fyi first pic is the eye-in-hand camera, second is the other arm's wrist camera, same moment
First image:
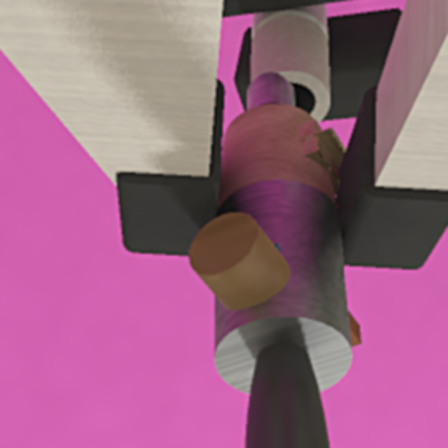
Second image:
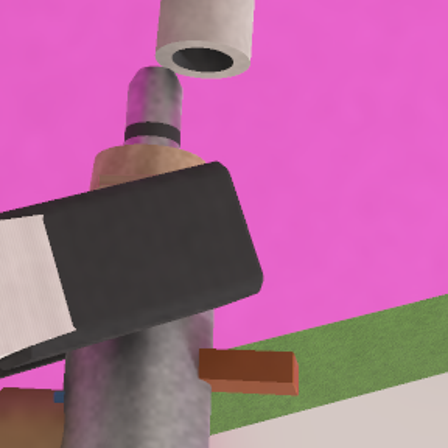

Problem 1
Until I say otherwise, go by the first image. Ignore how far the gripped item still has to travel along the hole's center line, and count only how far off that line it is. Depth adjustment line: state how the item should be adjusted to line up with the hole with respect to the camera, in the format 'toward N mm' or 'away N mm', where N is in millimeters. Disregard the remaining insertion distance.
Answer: away 3 mm

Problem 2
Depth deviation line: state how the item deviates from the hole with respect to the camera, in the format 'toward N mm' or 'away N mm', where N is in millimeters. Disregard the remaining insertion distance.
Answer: toward 3 mm

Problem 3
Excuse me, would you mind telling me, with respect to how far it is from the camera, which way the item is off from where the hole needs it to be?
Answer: Too near the camera

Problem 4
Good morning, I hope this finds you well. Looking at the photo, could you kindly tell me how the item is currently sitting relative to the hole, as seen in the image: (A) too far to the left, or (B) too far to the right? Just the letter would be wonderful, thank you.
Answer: A

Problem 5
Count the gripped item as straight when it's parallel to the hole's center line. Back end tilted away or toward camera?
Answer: away

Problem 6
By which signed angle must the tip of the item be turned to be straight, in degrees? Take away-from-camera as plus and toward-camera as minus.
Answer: +2°

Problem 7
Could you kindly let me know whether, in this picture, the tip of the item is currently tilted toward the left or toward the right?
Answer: The tip is tilted toward the left.
